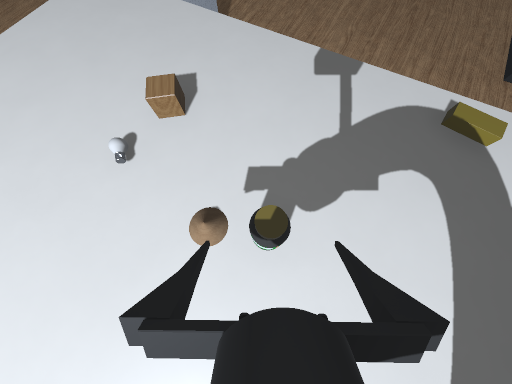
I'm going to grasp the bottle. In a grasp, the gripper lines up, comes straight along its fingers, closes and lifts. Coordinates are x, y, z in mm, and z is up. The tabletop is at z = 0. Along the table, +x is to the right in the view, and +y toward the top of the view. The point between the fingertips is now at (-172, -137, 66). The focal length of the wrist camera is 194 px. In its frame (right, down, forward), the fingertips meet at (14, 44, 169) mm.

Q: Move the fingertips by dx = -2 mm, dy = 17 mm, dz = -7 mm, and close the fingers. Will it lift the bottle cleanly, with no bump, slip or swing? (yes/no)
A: yes
